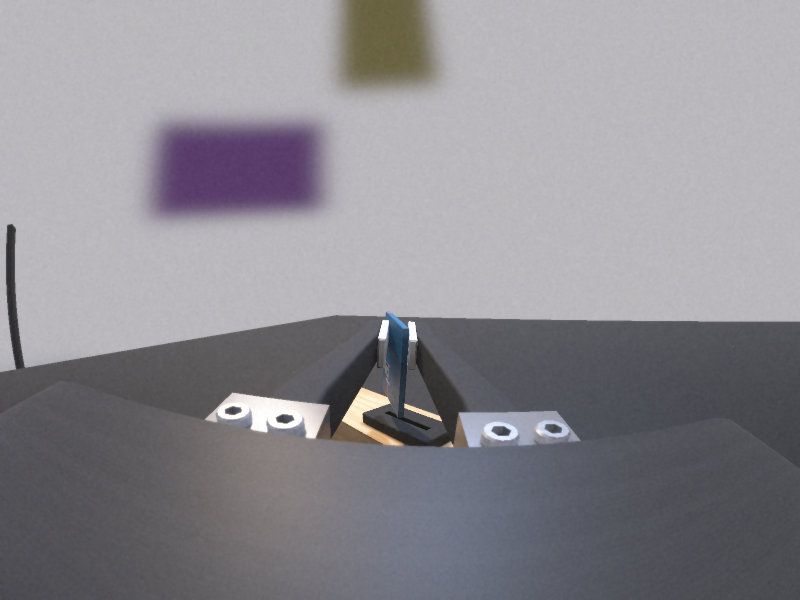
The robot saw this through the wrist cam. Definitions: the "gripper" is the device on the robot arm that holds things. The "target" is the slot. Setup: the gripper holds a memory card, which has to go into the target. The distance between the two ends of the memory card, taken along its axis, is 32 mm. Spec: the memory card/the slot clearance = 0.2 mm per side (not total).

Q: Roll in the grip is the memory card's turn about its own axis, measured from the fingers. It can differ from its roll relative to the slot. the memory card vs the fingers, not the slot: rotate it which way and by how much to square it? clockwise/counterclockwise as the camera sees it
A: clockwise, 16°

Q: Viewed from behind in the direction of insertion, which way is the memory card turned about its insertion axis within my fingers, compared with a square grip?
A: Anticlockwise

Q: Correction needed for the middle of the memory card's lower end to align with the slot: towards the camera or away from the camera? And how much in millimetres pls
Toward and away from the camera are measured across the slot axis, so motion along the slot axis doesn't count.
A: 1.2 mm away

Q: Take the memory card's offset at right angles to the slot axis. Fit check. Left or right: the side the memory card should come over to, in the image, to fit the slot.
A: Right

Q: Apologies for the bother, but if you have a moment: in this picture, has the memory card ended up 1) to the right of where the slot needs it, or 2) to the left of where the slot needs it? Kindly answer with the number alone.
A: 2

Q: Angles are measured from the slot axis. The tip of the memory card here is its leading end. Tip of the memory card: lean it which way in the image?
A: Right

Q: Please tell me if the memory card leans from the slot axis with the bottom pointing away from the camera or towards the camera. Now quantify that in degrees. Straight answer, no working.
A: 7 degrees away

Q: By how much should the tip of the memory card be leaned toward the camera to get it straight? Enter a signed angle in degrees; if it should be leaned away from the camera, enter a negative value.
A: 7°

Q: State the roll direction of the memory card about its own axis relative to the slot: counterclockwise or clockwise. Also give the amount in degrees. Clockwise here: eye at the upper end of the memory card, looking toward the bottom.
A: 25 degrees clockwise

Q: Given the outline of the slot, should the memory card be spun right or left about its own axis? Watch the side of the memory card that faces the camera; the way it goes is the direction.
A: right

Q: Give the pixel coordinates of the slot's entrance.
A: (406, 420)

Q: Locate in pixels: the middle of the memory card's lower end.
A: (392, 401)

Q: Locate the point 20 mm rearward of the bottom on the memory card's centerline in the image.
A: (394, 351)

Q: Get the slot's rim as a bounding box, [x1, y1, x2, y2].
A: [384, 411, 431, 430]

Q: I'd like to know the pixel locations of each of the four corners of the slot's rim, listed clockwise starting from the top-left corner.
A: (384, 412), (389, 411), (431, 427), (426, 430)

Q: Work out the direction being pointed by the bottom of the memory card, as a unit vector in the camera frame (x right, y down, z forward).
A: [-0.05, 0.98, 0.20]

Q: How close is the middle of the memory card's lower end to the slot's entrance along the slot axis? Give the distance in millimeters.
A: 8.6 mm

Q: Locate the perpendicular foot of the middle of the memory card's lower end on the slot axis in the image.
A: (405, 399)

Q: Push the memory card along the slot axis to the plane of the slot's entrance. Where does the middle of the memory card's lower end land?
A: (393, 422)
